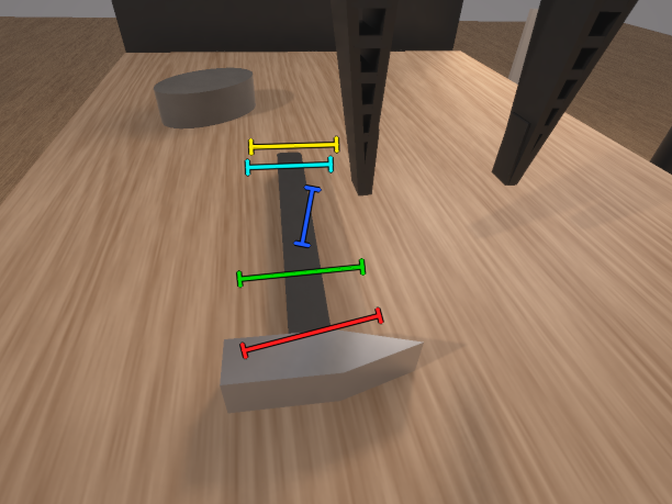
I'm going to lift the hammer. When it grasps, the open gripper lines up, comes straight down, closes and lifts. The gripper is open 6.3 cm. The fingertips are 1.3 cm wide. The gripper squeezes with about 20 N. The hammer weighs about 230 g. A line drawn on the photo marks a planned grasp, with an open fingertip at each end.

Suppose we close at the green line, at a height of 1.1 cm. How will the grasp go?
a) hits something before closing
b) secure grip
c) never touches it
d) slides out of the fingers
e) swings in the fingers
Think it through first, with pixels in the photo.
Open fingertips: (239, 279) and (362, 266)
Way in: clear.
The fingers overlap it by 0.5 cm from their tips.
Width at the pads: 1.8 cm
Once gripped, the pads press on it head-on.
Weight: about 230 g
Center of mass: (304, 343), 4.4 cm horizontally from the middle of where it's gripped
The pads can hold that.
Answer: b
